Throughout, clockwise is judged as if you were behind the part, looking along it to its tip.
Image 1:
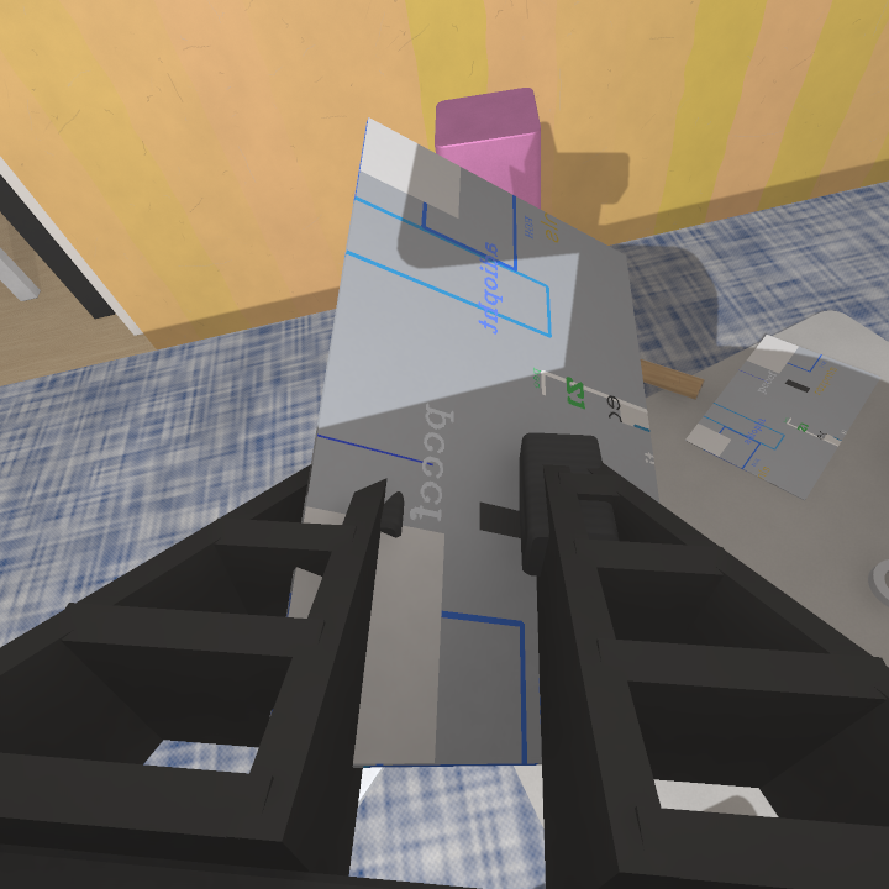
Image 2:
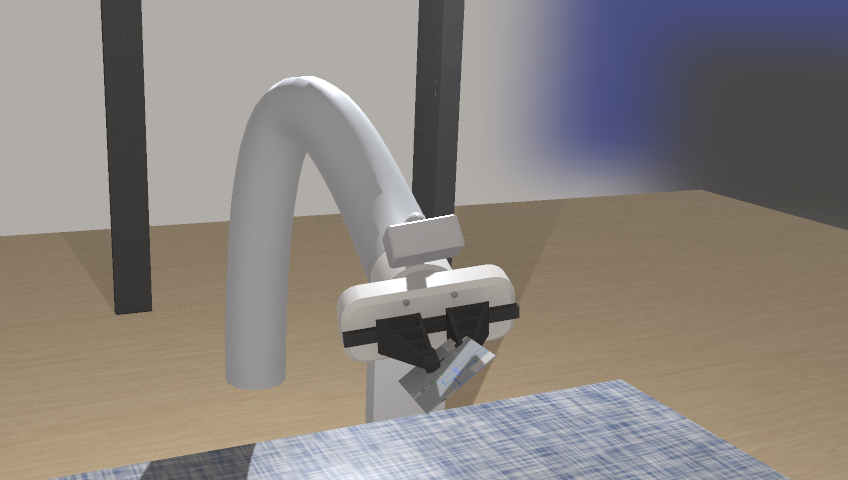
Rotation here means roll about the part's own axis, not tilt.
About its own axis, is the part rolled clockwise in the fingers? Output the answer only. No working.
yes

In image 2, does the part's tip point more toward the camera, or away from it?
toward

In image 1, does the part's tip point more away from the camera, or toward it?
away
